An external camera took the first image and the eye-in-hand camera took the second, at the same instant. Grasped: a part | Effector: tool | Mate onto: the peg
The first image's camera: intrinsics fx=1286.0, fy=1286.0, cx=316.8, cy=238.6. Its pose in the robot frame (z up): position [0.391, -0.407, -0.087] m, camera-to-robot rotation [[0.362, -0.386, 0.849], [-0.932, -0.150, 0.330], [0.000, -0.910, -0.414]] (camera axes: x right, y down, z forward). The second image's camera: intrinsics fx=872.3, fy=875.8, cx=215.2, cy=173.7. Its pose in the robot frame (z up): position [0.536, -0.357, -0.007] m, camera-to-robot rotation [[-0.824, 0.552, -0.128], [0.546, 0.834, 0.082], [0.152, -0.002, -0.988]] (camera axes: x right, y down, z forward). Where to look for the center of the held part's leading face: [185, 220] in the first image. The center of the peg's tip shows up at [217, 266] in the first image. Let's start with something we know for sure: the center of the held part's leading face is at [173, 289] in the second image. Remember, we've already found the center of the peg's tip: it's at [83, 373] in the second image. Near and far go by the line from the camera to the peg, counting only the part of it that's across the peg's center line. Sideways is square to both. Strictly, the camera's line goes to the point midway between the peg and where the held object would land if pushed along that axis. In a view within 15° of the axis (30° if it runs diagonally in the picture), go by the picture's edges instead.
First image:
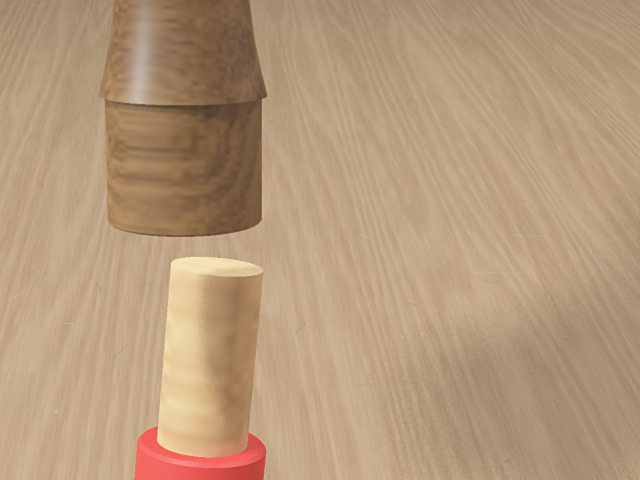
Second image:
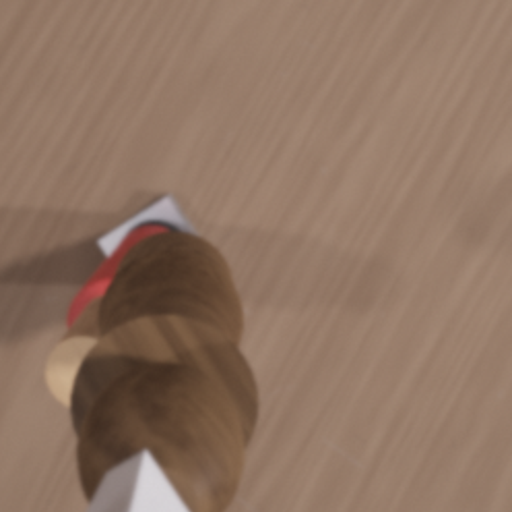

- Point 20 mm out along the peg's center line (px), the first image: [228, 141]
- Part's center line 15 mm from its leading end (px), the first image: [183, 110]
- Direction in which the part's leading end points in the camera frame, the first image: [-0.01, 0.98, 0.22]
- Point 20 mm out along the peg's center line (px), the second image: [56, 418]
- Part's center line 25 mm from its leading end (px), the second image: [169, 339]
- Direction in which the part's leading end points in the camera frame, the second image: [-0.03, -0.16, 0.99]
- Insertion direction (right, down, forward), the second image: [0.08, -0.15, 0.99]
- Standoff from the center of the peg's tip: 11.4 mm
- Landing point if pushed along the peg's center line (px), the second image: [181, 272]
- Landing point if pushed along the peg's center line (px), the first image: [178, 302]
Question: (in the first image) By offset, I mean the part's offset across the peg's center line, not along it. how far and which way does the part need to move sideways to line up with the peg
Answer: 5.3 mm right
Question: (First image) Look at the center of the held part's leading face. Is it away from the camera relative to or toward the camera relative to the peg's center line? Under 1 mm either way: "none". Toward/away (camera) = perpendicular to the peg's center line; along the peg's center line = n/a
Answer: Toward
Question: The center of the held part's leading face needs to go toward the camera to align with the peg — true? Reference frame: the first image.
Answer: No
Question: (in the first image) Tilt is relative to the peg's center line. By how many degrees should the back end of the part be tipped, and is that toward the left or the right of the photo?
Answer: 5°, toward the right.
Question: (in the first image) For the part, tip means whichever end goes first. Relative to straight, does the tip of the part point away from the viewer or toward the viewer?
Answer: away
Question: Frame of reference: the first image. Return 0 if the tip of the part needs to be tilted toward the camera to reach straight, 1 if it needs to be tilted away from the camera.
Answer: 0
